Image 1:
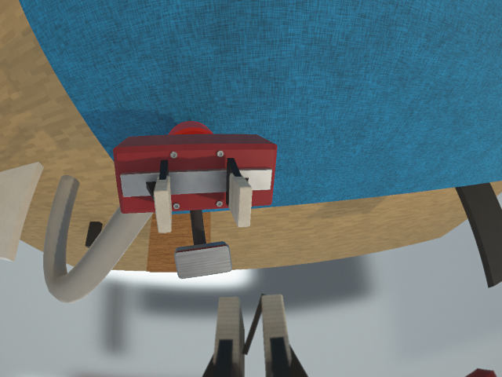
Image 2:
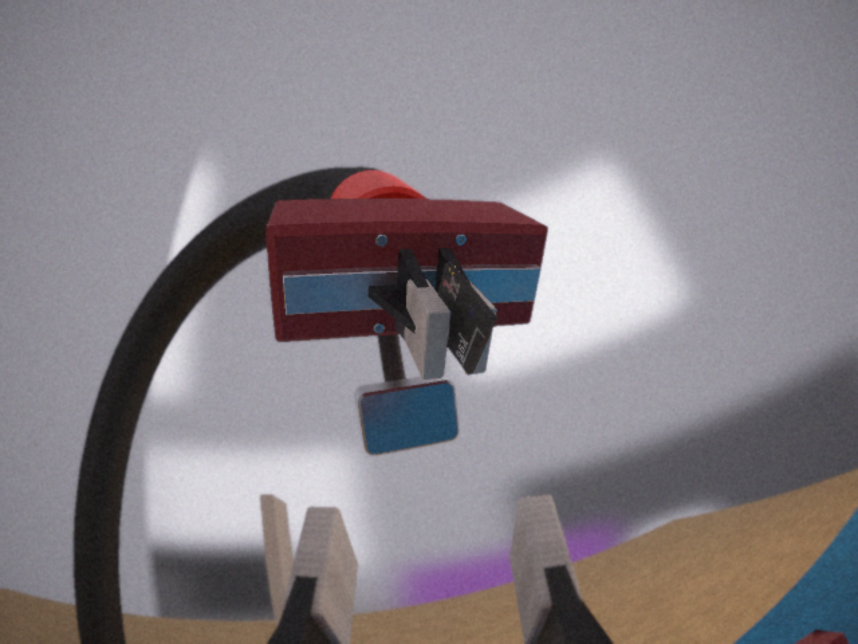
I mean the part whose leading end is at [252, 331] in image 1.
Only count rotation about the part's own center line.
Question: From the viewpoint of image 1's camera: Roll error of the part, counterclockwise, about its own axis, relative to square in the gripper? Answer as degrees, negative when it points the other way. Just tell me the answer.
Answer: -20
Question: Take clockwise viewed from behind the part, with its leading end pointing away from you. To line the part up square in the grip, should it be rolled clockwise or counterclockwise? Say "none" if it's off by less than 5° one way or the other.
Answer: counterclockwise
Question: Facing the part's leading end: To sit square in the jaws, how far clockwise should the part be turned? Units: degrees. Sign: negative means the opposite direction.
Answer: +20
